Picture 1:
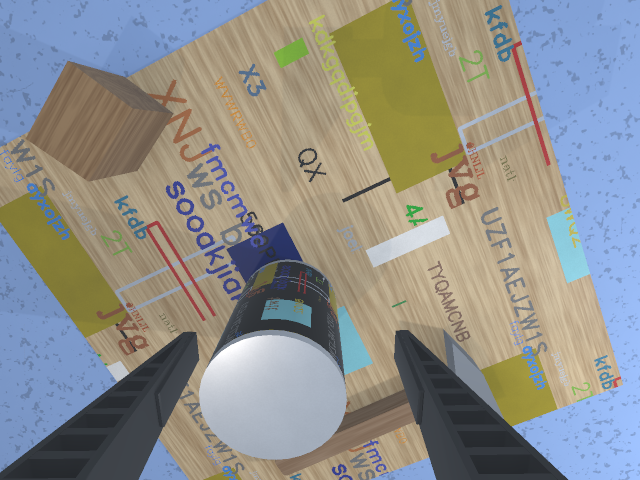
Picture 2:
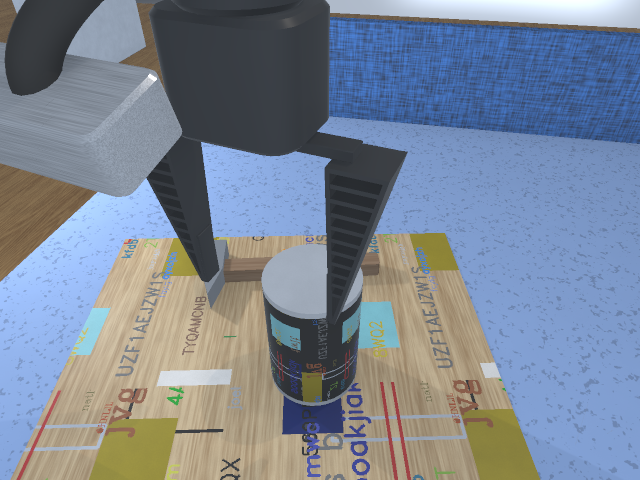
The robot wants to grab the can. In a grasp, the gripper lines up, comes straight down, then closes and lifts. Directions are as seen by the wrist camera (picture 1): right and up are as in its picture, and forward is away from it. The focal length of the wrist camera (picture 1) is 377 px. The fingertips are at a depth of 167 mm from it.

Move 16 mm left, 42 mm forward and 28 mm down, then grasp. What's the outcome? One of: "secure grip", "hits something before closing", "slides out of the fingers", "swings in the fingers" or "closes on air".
secure grip

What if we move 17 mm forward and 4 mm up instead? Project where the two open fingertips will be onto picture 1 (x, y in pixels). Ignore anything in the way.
(209, 327) and (387, 325)

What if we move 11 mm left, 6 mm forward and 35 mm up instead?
(179, 265) and (368, 264)

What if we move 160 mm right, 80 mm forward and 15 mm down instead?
(481, 334) and (614, 333)

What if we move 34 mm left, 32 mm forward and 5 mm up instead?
(152, 318) and (317, 316)

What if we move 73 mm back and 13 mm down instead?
(102, 479) and (452, 476)

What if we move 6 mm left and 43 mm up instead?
(183, 247) and (380, 246)

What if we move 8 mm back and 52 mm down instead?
(191, 474) and (398, 472)
